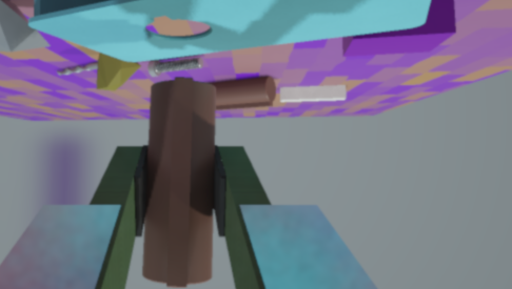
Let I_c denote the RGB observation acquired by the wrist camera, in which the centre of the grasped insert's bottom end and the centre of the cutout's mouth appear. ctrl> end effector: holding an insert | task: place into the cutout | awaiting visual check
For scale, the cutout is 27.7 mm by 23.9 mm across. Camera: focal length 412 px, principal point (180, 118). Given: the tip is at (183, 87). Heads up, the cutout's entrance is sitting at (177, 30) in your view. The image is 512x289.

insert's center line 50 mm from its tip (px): (178, 229)
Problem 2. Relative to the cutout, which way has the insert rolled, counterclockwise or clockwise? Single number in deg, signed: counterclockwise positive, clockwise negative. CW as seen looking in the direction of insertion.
-27
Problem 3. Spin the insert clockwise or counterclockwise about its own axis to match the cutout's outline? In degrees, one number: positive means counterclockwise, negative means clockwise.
27
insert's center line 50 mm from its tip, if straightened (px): (183, 228)
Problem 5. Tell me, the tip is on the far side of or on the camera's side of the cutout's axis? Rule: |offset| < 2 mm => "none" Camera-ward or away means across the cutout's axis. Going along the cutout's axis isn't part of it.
none
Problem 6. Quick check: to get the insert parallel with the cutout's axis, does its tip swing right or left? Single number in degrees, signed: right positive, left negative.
-2
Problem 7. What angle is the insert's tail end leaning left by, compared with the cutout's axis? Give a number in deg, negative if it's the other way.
2
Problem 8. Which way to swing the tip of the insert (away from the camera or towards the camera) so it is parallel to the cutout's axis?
towards
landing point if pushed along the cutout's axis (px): (183, 30)
